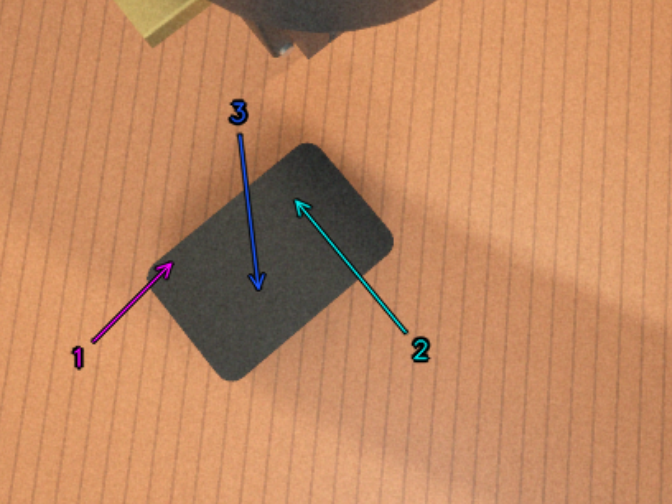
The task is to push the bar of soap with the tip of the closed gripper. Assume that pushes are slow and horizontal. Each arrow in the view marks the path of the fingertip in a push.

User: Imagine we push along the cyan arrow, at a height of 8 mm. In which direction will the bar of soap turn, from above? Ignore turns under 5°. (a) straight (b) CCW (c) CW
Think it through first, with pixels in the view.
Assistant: The push goes from [405, 332] to [296, 201].
In the view, it goes mostly up.
The center of mass is at [273, 258].
The push's line passes right of the center of mass.
Pushing up, right of the center of mass, turns it counterclockwise.
Answer: b
